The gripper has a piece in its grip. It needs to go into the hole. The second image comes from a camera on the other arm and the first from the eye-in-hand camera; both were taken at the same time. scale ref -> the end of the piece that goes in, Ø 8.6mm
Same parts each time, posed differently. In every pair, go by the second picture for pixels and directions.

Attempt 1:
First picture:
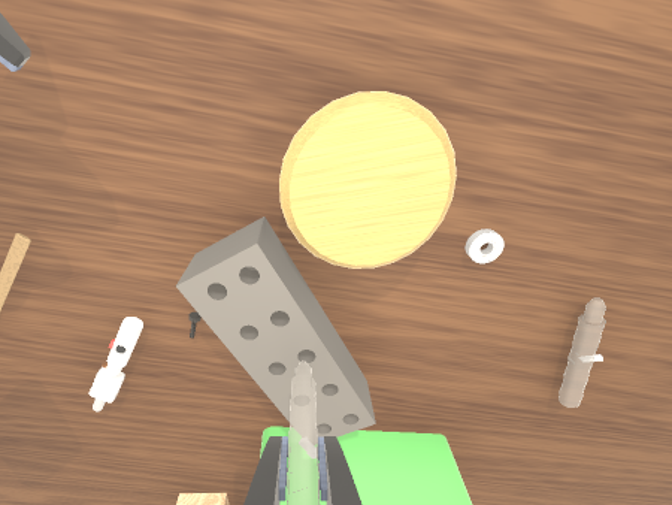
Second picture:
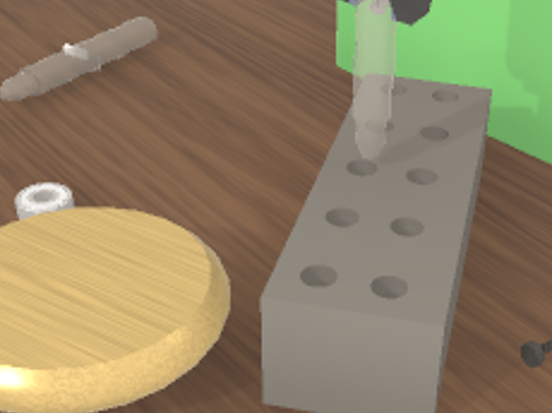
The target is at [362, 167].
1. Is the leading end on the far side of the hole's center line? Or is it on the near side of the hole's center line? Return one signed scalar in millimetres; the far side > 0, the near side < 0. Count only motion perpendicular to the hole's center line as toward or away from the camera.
-0.3
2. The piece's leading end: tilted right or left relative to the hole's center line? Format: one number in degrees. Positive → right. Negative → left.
0.0
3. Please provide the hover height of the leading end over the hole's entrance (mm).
4.2

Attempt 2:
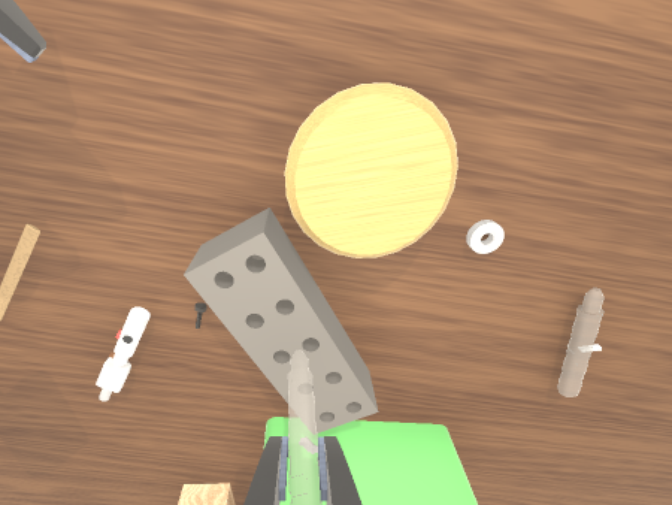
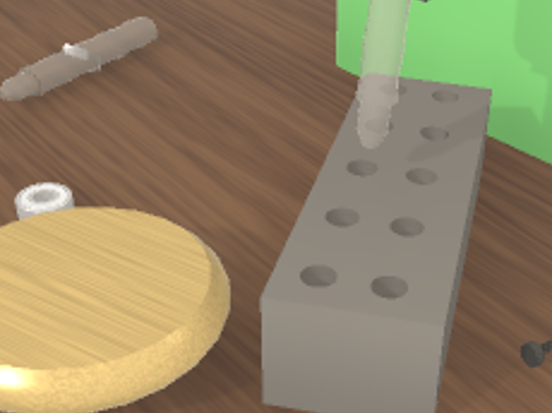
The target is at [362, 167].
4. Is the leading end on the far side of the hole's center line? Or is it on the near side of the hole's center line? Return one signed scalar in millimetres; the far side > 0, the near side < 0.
-7.6
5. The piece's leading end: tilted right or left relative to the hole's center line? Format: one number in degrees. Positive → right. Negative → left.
-4.5
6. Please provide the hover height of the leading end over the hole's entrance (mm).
11.6

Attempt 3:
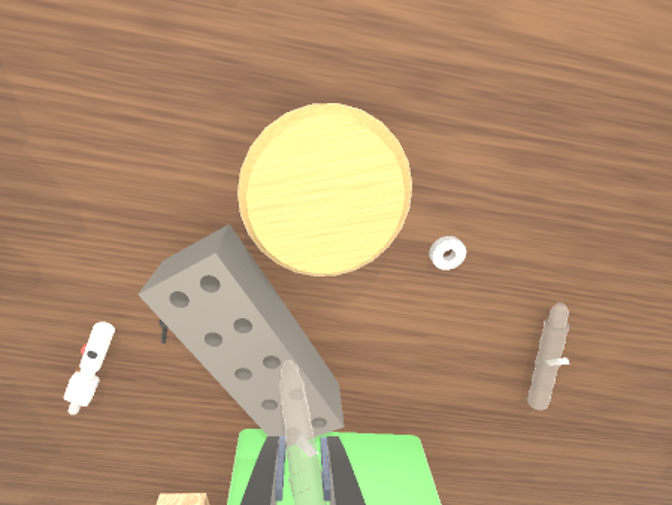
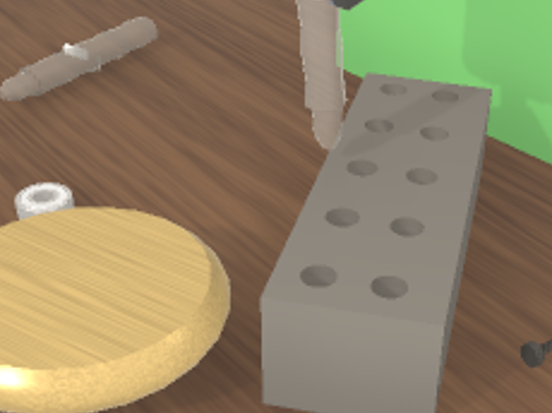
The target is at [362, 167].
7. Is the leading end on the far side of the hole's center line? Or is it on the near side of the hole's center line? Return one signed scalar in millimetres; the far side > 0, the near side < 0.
2.6
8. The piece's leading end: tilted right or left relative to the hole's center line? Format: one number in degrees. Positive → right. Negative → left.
5.7
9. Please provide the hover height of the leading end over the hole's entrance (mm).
4.9
